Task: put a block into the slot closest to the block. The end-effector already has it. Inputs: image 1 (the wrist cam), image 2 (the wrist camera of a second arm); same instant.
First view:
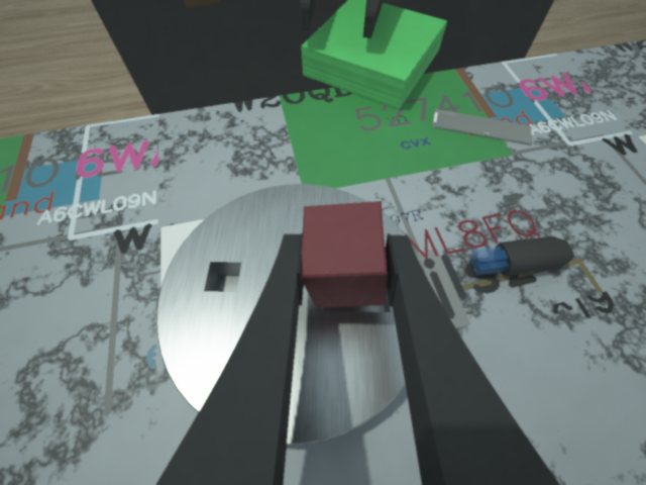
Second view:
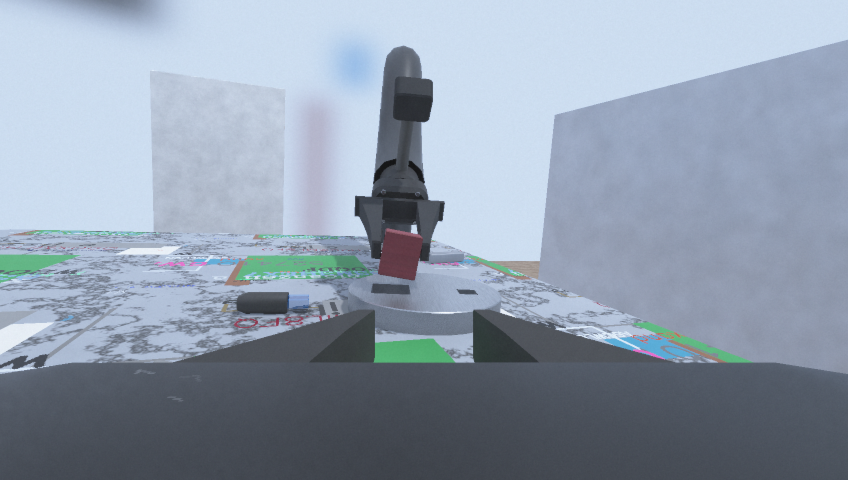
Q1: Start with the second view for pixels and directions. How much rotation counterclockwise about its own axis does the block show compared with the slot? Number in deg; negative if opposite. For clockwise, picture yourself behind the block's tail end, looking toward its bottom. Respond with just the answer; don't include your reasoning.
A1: +0.9
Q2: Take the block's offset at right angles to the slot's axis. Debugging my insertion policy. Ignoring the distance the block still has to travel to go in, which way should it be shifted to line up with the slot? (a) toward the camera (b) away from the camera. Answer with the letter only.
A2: a
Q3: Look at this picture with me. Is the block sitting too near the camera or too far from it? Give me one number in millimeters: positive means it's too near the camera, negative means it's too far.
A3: -3 mm
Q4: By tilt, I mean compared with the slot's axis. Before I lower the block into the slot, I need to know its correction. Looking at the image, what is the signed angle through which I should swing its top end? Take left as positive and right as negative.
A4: 7.8°
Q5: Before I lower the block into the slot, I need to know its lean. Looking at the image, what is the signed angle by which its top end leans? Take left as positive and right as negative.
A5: -7.8°
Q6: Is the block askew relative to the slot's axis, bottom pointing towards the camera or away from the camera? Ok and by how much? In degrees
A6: towards, 2.1°
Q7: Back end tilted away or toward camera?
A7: away
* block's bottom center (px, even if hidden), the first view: (349,274)
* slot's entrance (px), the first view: (355,279)
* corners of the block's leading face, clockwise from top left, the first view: (319,247), (379,244), (384,304), (318,306)
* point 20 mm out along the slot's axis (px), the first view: (359,260)
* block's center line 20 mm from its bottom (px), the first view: (345,255)
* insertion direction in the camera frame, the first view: [0.00, 0.51, 0.86]
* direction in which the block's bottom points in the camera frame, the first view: [0.14, 0.48, 0.87]
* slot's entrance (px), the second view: (390,288)
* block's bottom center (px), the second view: (395,274)
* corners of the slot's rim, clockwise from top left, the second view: (372,283), (409,285), (410,294), (370,293)
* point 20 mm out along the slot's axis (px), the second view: (392,264)
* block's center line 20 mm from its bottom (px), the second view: (400,250)
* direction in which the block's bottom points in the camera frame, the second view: [-0.19, 0.98, 0.08]
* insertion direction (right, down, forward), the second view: [-0.06, 0.99, 0.12]
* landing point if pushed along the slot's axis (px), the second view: (395,288)
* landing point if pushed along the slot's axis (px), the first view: (348,284)
